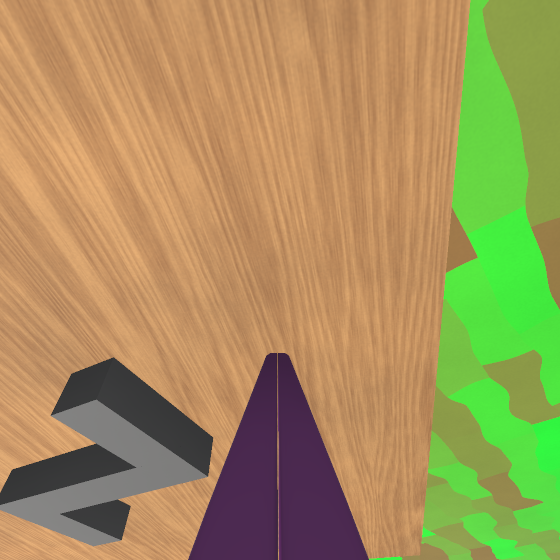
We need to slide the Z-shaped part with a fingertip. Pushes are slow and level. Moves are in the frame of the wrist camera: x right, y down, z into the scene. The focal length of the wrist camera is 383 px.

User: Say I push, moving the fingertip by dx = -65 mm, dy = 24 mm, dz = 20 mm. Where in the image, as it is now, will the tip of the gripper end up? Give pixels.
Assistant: (110, 408)

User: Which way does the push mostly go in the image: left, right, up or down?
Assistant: left

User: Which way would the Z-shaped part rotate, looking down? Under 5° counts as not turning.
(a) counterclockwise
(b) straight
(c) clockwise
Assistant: a

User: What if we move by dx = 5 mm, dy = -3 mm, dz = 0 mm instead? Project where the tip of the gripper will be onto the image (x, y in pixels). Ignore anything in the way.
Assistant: (293, 346)
